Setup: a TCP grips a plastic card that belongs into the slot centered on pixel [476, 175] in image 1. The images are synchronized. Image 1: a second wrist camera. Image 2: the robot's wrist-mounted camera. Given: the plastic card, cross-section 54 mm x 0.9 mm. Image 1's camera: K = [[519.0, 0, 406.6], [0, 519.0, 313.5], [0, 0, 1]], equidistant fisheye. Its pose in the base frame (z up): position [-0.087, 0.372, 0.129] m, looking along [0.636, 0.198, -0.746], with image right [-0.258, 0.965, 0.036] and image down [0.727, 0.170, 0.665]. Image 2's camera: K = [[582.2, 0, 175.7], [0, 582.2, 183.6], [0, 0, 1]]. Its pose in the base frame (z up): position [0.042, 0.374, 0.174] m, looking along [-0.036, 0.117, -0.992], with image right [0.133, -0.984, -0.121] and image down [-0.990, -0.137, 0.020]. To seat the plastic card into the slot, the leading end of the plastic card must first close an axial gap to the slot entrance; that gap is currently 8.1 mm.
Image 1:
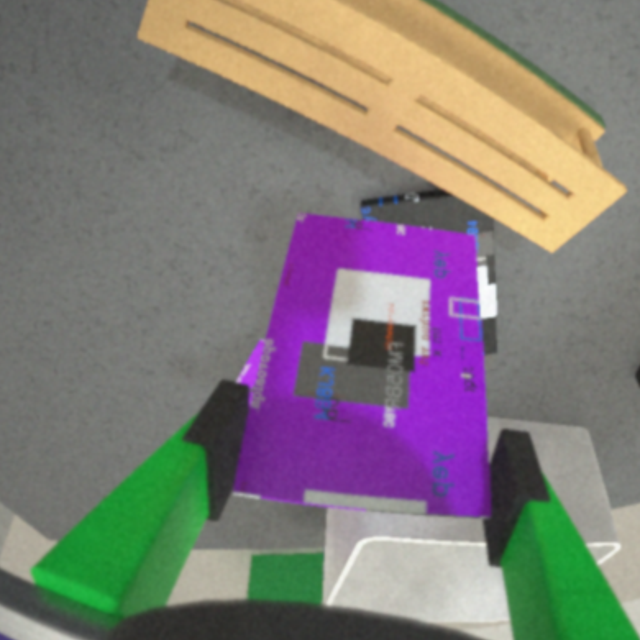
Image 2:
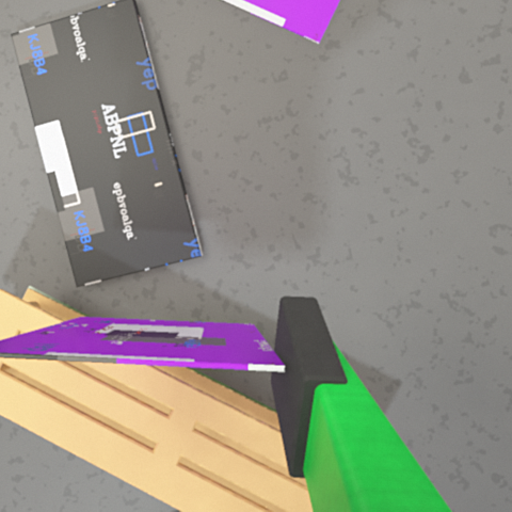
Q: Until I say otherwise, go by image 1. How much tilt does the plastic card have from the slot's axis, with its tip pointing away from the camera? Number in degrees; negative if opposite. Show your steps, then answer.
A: If it were straight, the plastic card would be seen about 43° from end-on
It's seen about 42° from end-on
Its tail end leans 43 - 42 = 1° nearer to the camera, so its tip points further from the camera
Answer: +1
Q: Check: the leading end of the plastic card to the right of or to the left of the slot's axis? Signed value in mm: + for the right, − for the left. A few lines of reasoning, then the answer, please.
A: Tip at (387, 223), slot at (476, 175)
Gap along the axis ≈ 8.1 mm
Pushed straight in, it lands at (389, 206)
Its miss has a component of 84.1 px to the left
Scale that way ≈ 3.32 px/mm
Offset = 84.1 / 3.32 = 25.3 mm
Answer: -25.3
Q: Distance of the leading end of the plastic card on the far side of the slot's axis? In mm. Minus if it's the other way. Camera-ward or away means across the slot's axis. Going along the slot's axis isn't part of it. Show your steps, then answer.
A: Image 1: tip at (387, 223), slot at (476, 175)
Image 2: tip at (166, 321), slot at (92, 373)
Let g be the gap along the axis, d the offset away from image 1's camera, and s the offset to the right in image 1
s ≈ -25.3 mm
In image 1 it looks 13.6 mm out along the axis: 0.6 g + 0.79 d + 0.11 s = 13.6
In image 2 it looks -26.6 mm out along the axis: 0.22 g - 0.56 d + 0.8 s = -26.6
Solving: g = 8.1 mm, d = 14.6 mm
Answer: +14.6
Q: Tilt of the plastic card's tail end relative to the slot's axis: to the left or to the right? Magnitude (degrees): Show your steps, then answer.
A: Tip at (387, 223)
50 mm back along its center line: (374, 364)
If it were straight, that would be at (365, 365)
The difference has a component of 8.9 px to the right
At about 4.17 px/mm, that's 8.9 / 4.17 = 2.1 mm
Its tail end leans asin(2.1 / 50) = 2° that way, so its tip points to the left
Answer: right, 2°
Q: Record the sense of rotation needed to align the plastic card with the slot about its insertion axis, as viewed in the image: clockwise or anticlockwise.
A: clockwise
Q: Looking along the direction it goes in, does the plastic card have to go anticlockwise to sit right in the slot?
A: No
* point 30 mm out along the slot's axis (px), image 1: (478, 246)
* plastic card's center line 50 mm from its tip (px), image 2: (146, 338)
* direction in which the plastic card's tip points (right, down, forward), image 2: [0.07, 0.16, 0.99]
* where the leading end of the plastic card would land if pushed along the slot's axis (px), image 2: (167, 320)
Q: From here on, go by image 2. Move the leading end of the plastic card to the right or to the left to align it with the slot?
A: left
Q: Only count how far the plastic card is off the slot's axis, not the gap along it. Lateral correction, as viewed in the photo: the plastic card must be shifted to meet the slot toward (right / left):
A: Left
